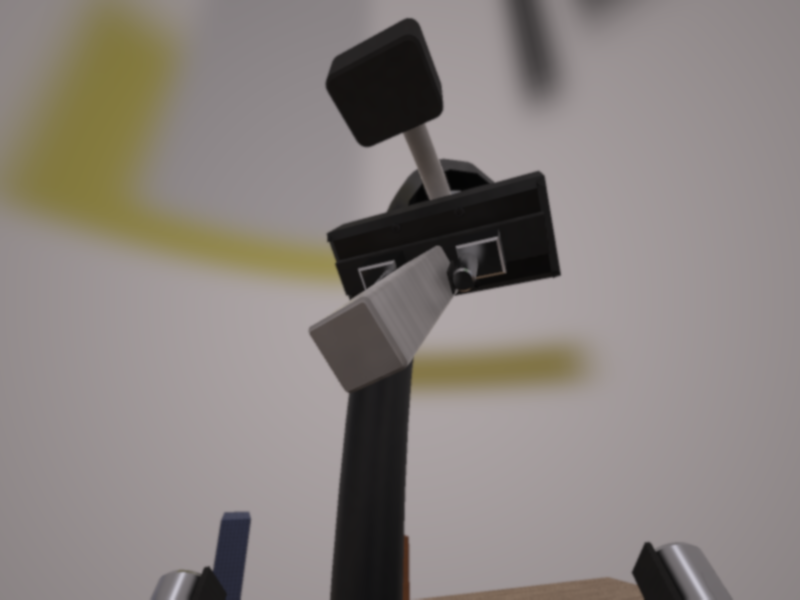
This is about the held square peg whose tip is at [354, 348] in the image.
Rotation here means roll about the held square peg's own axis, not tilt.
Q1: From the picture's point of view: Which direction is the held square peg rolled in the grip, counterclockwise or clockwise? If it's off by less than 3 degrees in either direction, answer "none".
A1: Counterclockwise
